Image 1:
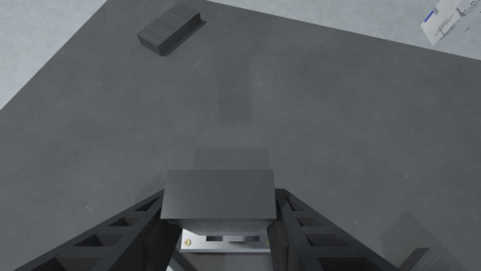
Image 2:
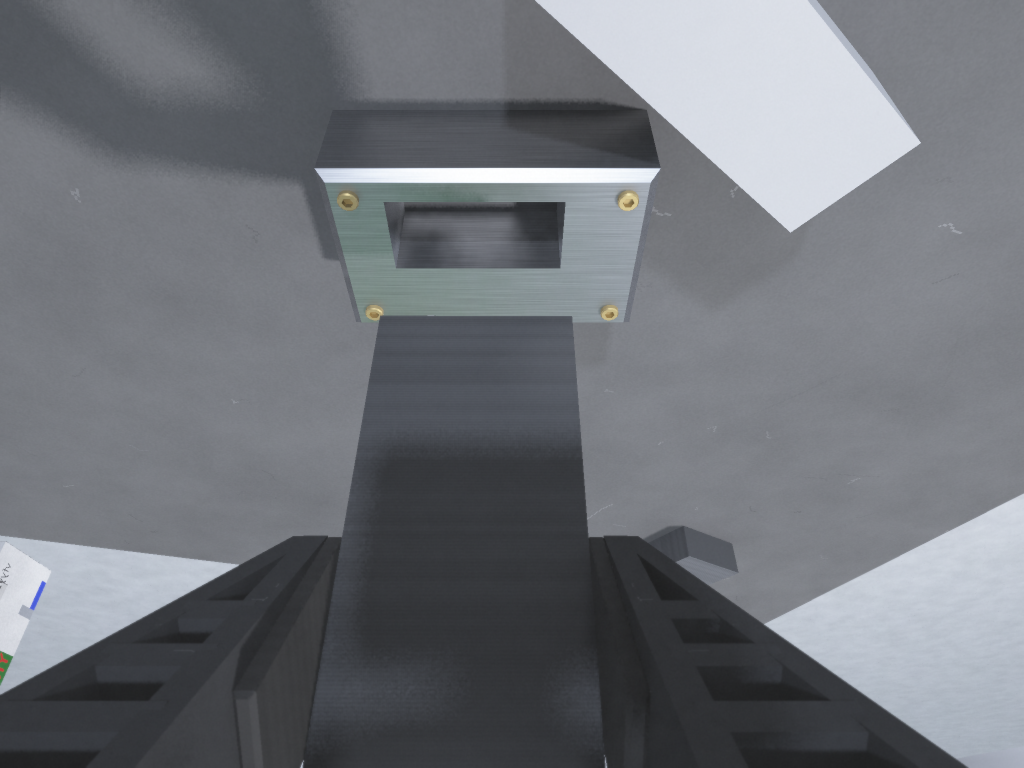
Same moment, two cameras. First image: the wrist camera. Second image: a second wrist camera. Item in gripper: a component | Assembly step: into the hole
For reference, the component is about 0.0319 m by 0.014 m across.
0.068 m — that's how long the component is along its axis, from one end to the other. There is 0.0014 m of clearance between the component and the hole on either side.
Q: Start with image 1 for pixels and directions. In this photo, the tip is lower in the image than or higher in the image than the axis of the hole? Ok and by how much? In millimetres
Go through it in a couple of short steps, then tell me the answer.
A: Tip at [229, 222], hole at [232, 227]
Gap along the axis ≈ 28.3 mm
Pushed straight in, it lands at [231, 227]
Its miss has a component of 0.2 px up in the image
Scale that way ≈ 1.62 px/mm
Offset = 0.2 / 1.62 = 0.1 mm
=> 0.1 mm higher
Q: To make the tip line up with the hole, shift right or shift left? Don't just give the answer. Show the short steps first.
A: Tip at [229, 222], hole at [232, 227]
Gap along the axis ≈ 28.3 mm
Pushed straight in, it lands at [231, 227]
Its miss has a component of 1.8 px left
Scale that way ≈ 1.51 px/mm
Offset = 1.8 / 1.51 = 1.2 mm
=> right
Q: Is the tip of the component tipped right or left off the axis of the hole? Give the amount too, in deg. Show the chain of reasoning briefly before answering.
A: Tip at [229, 222]
50 mm back along its center line: [223, 205]
If it were straight, that would be at [223, 205]
The difference has a component of 0.3 px right
At about 2.79 px/mm, that's 0.3 / 2.79 = 0.1 mm
Its rear end leans asin(0.1 / 50) = 0° that way
=> 0 degrees
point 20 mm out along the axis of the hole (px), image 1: [231, 223]
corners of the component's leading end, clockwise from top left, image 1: [201, 208], [257, 208], [258, 235], [199, 235]
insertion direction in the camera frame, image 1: [0.00, 0.45, 0.89]
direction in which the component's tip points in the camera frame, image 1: [0.00, 0.46, 0.89]
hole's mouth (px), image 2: [476, 236]
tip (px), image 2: [477, 343]
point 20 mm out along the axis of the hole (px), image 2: [472, 308]
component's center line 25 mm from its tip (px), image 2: [472, 467]
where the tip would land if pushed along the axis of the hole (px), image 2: [482, 237]
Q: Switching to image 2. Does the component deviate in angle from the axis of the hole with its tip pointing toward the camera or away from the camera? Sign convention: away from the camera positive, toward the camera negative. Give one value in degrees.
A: 0
